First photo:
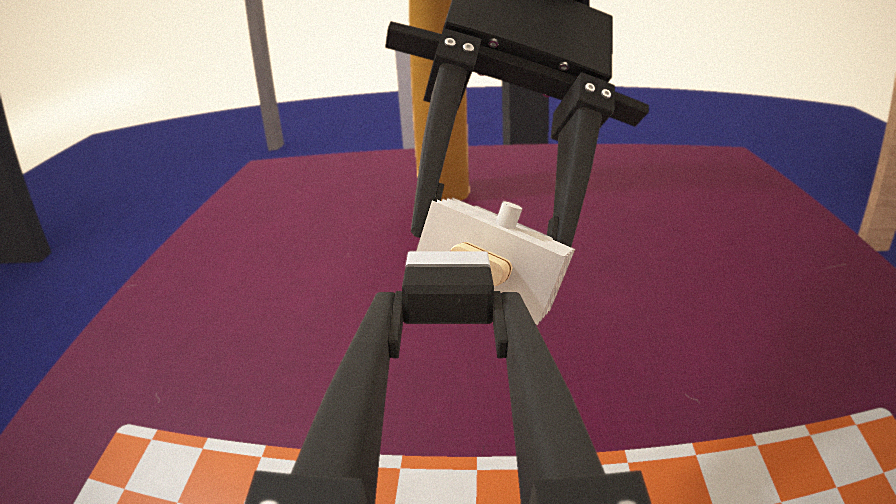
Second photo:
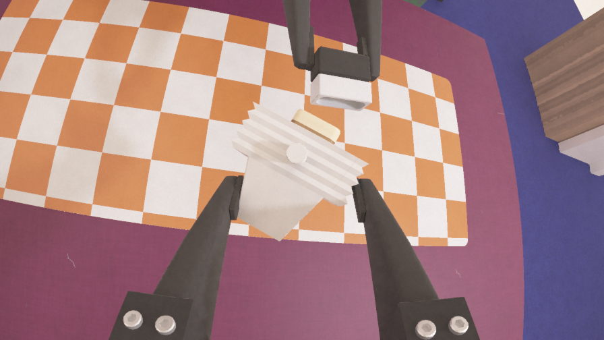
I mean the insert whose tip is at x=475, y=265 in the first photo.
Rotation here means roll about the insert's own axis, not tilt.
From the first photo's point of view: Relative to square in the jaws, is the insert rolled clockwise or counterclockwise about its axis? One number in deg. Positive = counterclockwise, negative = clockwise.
-2
